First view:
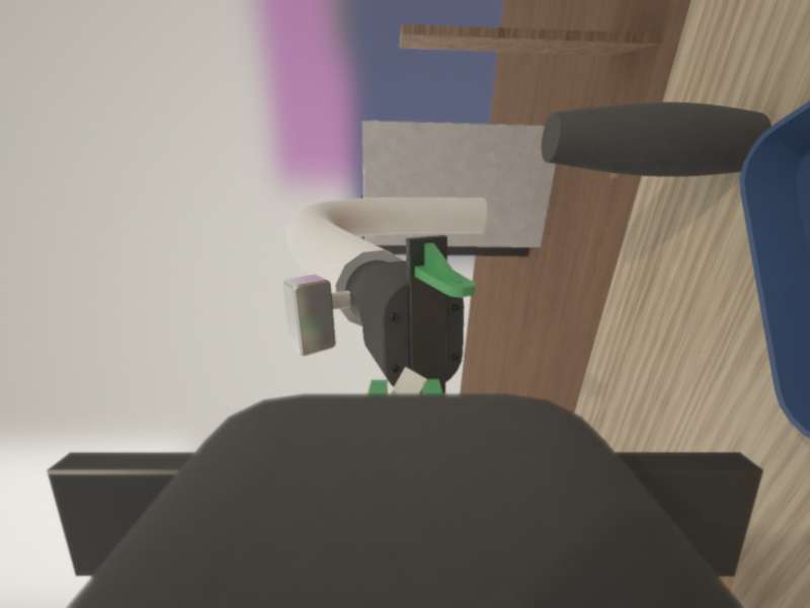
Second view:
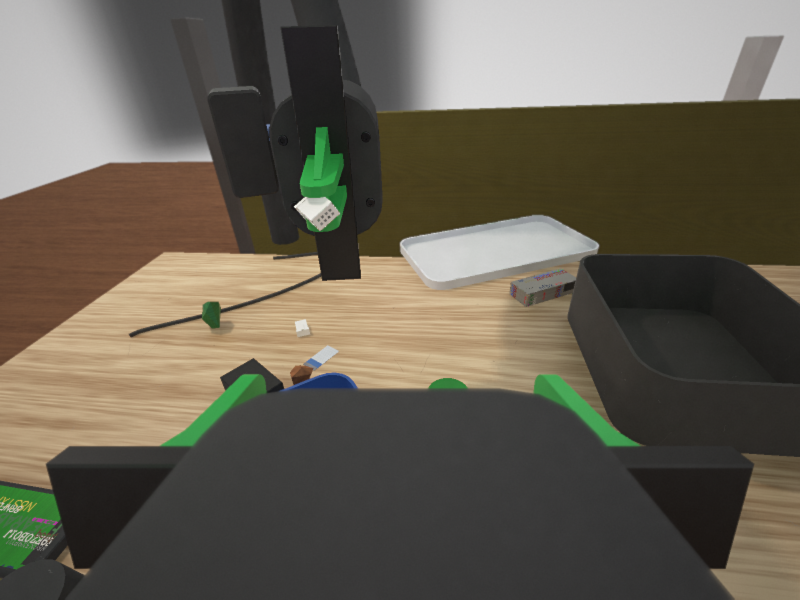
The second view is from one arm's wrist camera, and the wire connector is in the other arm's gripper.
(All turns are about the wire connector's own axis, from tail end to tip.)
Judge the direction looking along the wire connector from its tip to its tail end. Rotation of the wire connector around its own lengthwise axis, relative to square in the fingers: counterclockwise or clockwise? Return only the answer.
Counterclockwise
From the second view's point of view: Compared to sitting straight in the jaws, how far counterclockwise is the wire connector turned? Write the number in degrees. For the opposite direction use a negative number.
30
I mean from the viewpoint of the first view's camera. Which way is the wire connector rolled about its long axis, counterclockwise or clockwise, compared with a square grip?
Clockwise
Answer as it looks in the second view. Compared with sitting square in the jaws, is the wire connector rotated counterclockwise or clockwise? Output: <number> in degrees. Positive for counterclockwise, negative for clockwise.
30
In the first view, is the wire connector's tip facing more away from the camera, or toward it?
Away
